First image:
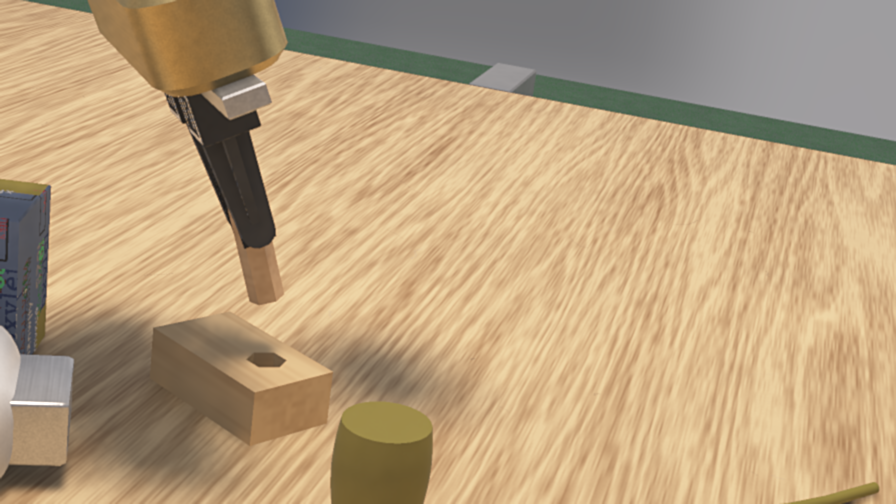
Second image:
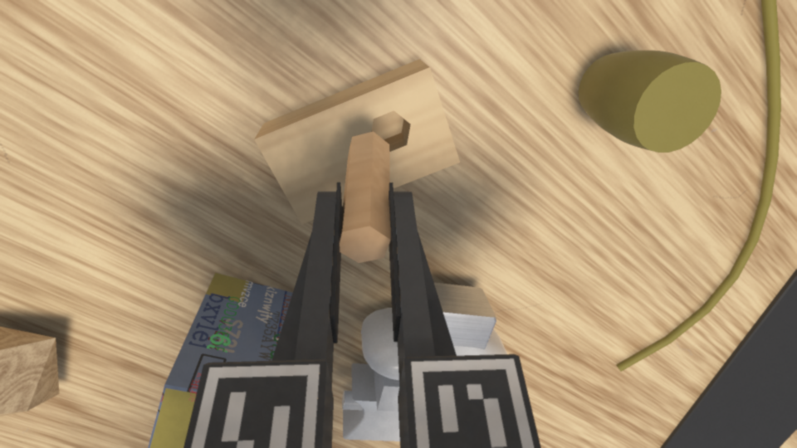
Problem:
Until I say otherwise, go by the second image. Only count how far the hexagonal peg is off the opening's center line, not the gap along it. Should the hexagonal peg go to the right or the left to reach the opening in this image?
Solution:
The right
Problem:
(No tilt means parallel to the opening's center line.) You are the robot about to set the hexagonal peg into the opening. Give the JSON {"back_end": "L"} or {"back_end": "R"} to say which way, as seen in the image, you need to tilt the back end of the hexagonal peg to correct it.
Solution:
{"back_end": "R"}
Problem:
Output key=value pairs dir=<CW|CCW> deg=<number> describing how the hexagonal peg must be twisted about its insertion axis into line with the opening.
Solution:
dir=CCW deg=4
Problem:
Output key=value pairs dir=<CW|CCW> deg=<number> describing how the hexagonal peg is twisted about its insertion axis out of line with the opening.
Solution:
dir=CW deg=4
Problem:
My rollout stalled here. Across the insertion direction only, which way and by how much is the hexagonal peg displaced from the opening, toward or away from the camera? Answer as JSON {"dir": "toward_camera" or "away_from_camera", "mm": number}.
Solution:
{"dir": "toward_camera", "mm": 2.5}
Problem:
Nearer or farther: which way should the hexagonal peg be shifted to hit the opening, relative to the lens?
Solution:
Farther
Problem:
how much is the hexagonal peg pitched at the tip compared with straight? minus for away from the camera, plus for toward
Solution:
+14°
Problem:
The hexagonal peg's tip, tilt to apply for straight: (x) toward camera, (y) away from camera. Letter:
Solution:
y
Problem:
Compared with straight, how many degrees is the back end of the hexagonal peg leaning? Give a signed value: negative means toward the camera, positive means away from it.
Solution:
+14°
